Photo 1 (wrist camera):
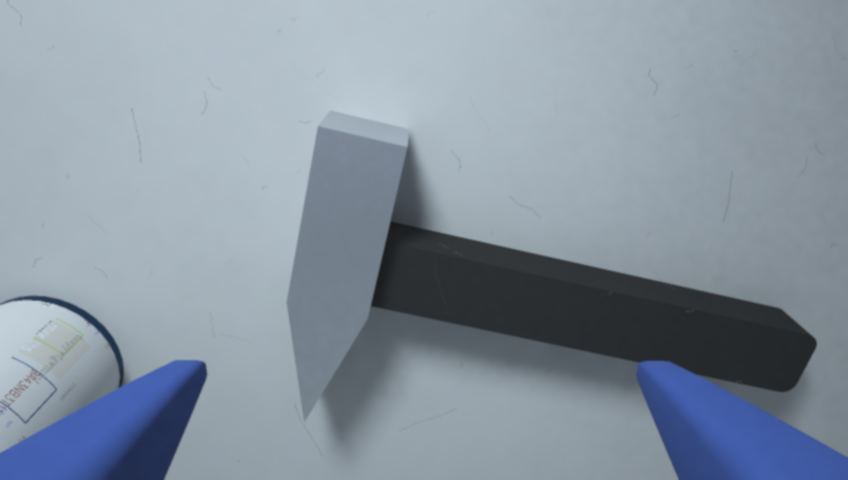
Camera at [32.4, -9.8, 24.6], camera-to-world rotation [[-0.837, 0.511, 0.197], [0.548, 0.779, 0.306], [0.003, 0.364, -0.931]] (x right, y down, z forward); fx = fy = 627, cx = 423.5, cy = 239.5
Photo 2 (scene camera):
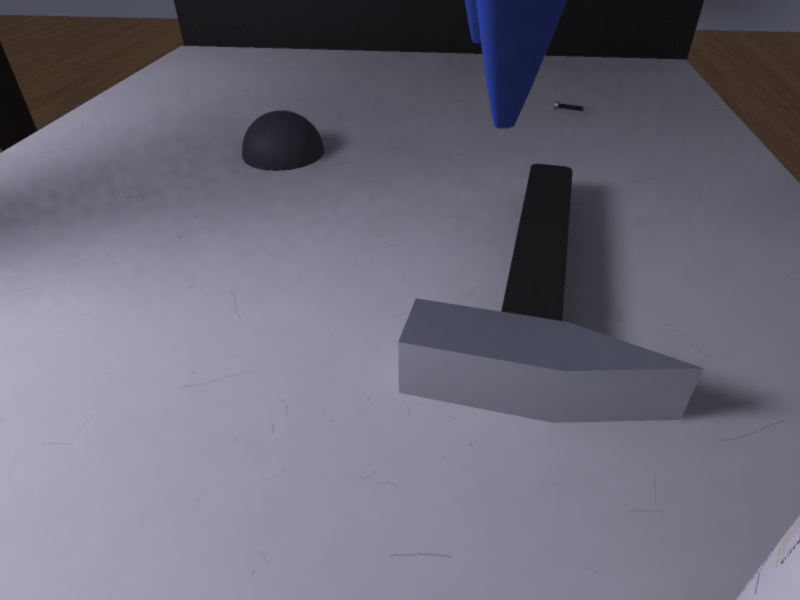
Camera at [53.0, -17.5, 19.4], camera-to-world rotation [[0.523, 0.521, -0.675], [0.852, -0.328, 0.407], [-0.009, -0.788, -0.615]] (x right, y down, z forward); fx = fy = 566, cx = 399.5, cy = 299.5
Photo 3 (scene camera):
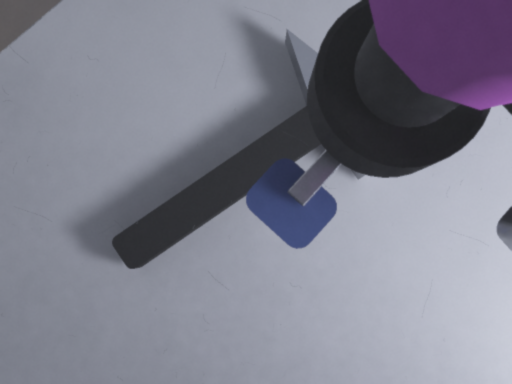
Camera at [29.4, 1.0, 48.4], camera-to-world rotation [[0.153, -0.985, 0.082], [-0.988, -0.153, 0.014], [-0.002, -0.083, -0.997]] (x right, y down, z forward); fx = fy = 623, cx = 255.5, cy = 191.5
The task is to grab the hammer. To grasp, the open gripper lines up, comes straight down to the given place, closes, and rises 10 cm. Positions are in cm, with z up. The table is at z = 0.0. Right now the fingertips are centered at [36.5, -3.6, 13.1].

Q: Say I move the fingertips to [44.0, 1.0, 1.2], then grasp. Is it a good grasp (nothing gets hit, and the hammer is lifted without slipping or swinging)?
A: No.

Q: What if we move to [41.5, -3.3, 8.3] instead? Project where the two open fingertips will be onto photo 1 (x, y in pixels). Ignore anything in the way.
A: [137, 365] and [441, 366]

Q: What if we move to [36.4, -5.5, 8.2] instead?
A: [222, 220] and [554, 221]

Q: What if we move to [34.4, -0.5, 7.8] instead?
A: [384, 313] and [690, 314]

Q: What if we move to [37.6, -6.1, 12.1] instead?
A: [104, 286] and [524, 287]
